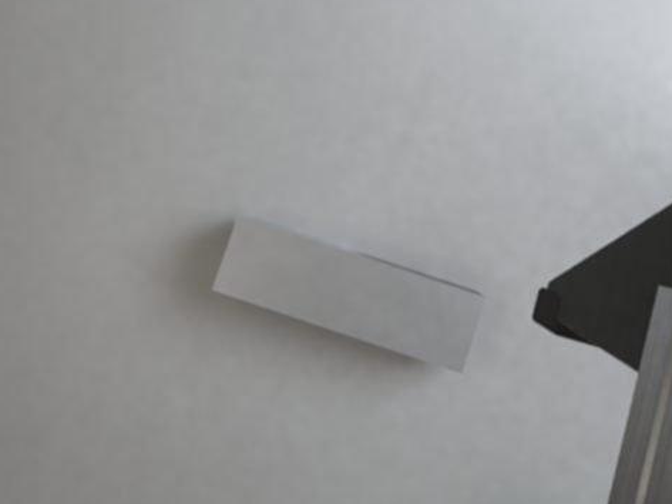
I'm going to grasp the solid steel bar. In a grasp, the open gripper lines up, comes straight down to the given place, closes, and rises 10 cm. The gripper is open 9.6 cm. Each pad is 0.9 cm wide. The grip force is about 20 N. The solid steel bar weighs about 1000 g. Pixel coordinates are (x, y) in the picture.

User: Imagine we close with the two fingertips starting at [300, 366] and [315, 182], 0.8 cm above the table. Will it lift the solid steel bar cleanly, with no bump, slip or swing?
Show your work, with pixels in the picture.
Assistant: Way in: clear.
The fingers overlap it by 1.9 cm from their tips.
Width at the pads: 4.2 cm
Once gripped, the pads press on it about 15° from head-on.
Weight: about 1000 g
Center of mass: [350, 290], 2.4 cm horizontally from the middle of where it's gripped
That's more twist than the pads can resist.
Answer: No.
